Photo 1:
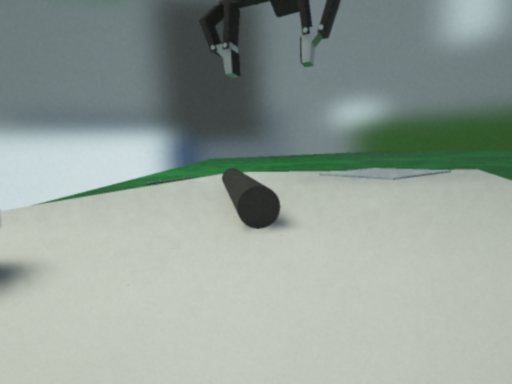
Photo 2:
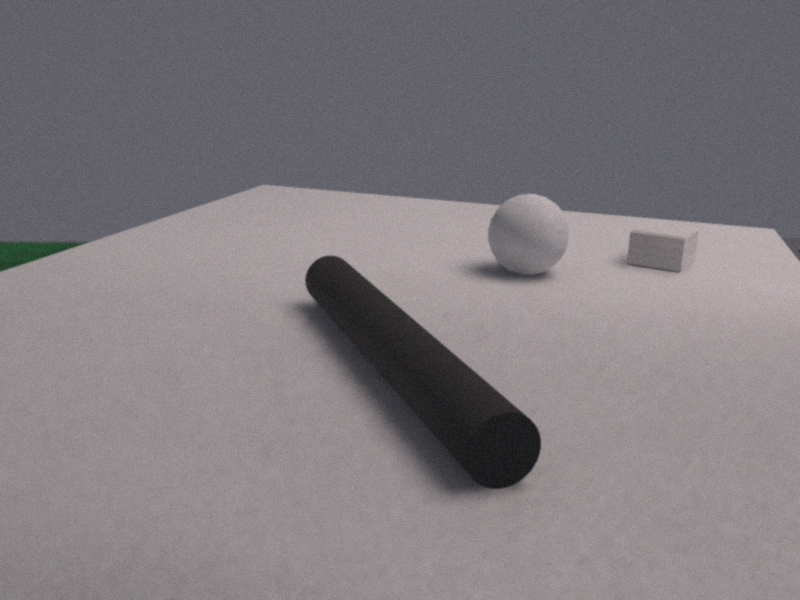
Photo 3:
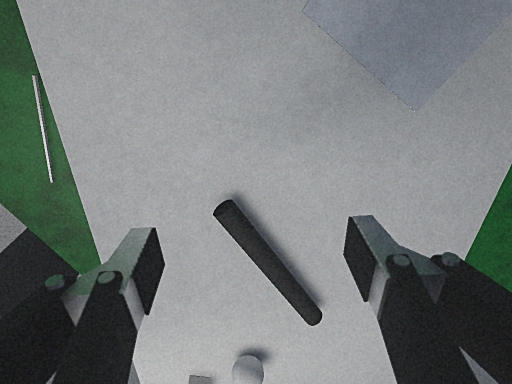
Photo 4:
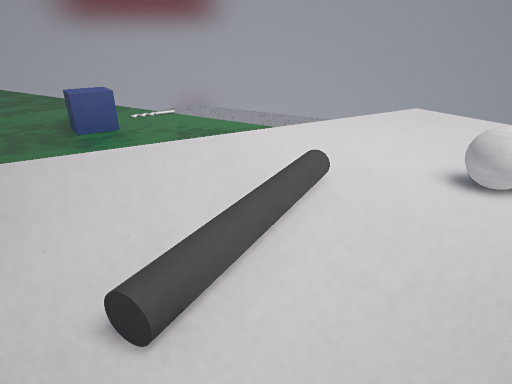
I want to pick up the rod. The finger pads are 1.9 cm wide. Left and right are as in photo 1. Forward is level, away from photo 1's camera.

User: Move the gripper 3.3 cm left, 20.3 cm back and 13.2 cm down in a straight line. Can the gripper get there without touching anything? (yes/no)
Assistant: no
